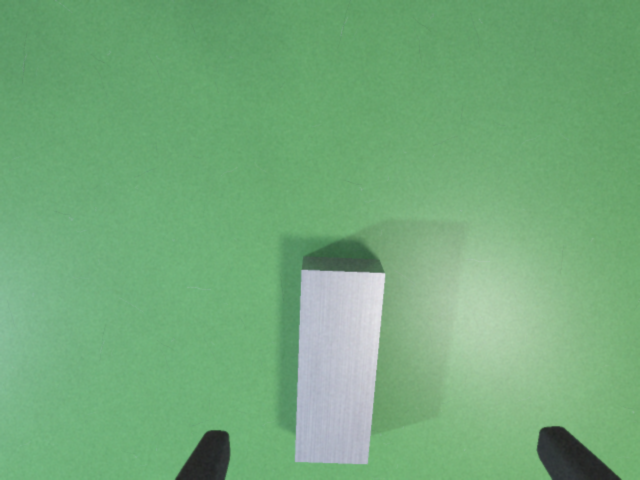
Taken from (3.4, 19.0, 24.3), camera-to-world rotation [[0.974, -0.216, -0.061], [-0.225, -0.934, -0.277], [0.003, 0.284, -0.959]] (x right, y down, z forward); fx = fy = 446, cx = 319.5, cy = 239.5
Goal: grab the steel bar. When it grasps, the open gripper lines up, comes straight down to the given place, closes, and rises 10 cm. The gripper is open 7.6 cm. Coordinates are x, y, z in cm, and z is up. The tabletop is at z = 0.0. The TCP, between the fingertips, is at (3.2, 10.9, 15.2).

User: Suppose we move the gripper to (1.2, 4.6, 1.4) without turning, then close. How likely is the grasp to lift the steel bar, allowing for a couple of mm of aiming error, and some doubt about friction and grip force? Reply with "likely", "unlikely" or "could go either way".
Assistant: likely

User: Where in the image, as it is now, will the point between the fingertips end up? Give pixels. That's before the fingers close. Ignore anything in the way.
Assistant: (337, 366)

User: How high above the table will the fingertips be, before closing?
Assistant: 1.4 cm

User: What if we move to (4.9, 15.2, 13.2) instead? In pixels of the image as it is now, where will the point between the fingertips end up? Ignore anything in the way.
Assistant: (408, 244)

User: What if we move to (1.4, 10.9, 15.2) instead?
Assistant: (315, 455)

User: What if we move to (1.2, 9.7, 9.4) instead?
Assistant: (316, 368)

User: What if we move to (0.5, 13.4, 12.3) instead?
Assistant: (267, 321)

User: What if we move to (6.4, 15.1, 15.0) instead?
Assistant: (492, 256)

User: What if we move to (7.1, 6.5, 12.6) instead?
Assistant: (516, 474)
